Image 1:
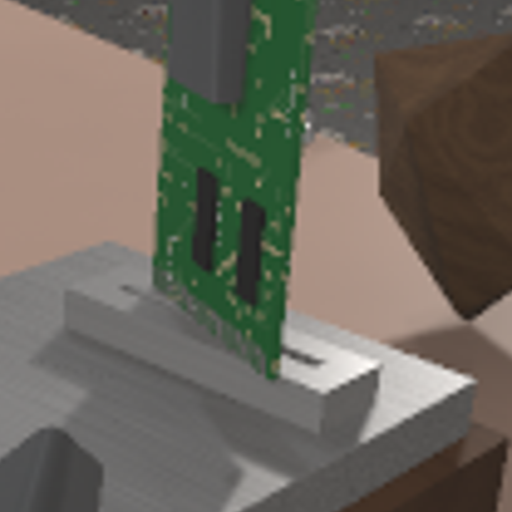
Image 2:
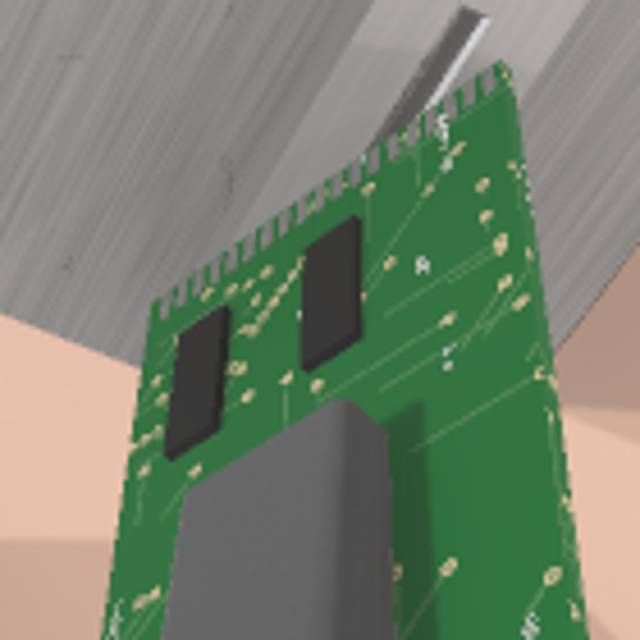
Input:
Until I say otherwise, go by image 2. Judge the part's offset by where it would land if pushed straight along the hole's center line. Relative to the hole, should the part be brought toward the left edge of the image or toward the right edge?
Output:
It should be brought toward the right edge.
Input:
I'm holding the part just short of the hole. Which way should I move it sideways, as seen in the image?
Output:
Right.
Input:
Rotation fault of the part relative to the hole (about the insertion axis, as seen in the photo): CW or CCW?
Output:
CW
